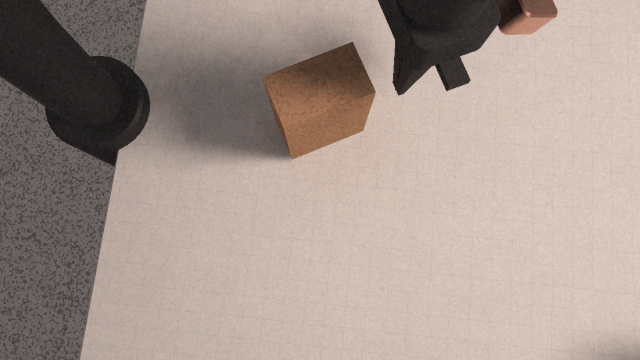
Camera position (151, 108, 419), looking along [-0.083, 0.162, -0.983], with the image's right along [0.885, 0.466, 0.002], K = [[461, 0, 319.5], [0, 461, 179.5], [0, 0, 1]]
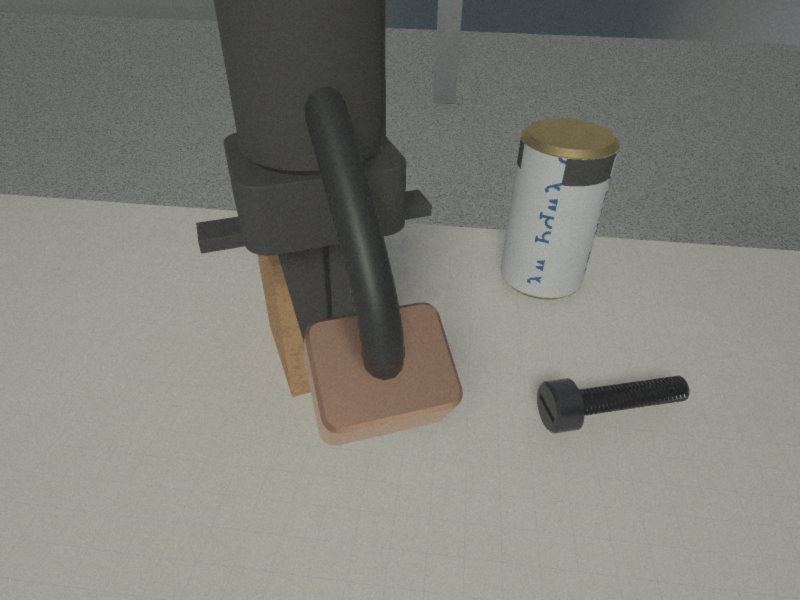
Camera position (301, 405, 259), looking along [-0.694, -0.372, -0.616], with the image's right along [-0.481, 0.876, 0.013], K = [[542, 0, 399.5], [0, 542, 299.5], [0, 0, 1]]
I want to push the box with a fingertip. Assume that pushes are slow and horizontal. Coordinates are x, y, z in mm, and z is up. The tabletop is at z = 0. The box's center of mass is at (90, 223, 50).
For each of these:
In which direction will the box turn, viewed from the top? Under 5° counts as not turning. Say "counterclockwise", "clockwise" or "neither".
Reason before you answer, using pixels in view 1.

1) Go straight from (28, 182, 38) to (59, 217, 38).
Center of mass: (318, 107)
Path: (232, 119) to (284, 101)
Looking along the push, its line passes 19 mm left of the center of mass.
Pushing on the left turns it clockwise.
Answer: clockwise
